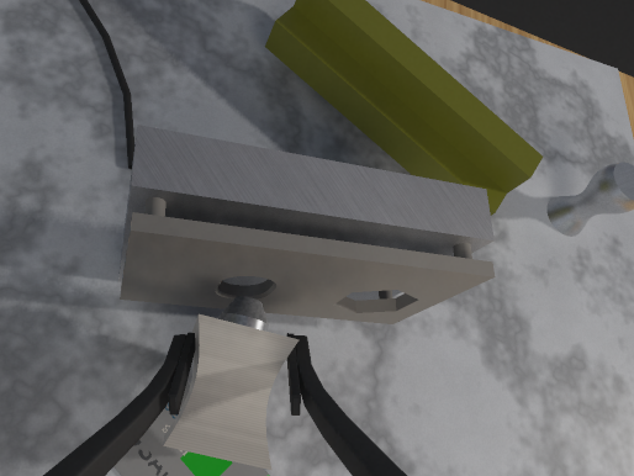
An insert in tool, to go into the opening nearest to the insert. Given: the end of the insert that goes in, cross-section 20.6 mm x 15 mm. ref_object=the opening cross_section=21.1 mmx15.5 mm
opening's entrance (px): (245, 288)
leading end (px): (248, 301)
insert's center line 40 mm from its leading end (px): (216, 433)
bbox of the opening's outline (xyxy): [218, 277, 273, 298]
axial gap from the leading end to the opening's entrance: 3 mm
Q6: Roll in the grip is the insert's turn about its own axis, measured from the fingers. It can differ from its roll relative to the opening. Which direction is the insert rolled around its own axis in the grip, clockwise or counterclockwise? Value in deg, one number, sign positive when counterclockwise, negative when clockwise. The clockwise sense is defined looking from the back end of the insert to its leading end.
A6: -10.5
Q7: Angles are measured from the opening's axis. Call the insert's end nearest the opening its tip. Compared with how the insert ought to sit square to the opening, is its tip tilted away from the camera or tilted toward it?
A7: Toward it
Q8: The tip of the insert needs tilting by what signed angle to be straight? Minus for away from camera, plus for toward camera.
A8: -4.5°
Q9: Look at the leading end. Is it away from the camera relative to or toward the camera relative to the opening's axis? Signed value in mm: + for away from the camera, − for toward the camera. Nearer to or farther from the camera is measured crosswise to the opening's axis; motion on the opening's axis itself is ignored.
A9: 2
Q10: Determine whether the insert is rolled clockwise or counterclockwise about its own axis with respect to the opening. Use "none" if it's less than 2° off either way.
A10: counterclockwise
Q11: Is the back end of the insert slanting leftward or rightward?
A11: It slants leftward.
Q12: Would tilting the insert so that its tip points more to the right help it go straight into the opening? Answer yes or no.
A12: no
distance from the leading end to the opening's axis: 2 mm
